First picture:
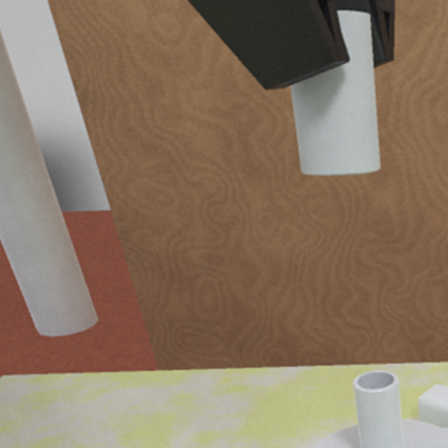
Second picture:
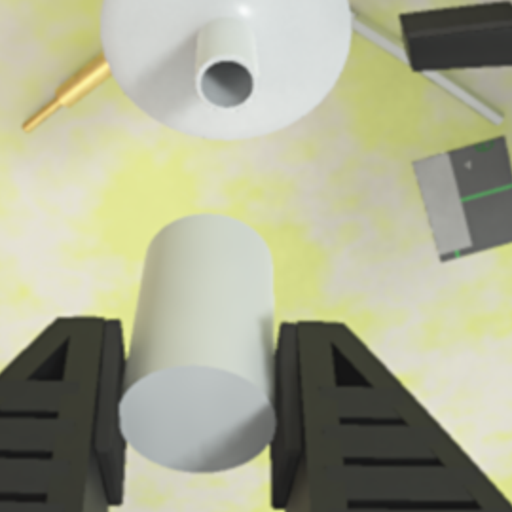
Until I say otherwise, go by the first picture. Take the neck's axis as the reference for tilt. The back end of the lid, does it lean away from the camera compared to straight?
Yes
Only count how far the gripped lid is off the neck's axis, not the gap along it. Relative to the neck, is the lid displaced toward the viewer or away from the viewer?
Away from the viewer
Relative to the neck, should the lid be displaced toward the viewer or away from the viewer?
Toward the viewer
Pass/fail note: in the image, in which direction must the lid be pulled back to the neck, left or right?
Right
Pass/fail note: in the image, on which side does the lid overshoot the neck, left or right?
Left
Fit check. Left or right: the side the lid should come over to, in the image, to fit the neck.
Right
